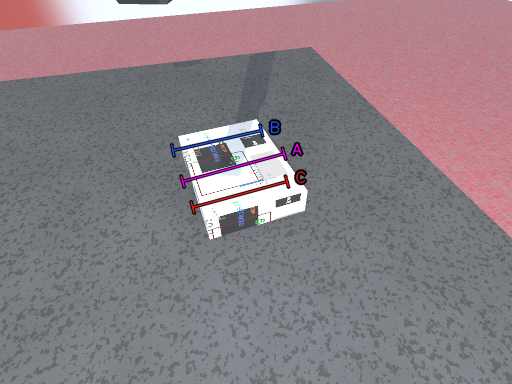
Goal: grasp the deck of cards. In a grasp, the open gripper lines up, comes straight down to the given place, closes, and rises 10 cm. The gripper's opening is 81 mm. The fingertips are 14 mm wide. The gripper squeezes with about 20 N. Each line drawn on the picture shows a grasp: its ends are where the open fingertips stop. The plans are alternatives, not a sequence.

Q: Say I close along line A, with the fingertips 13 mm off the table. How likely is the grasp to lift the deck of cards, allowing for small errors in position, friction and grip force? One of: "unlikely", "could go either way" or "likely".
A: likely

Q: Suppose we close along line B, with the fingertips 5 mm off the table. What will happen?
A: It's held firmly, and lifts cleanly.
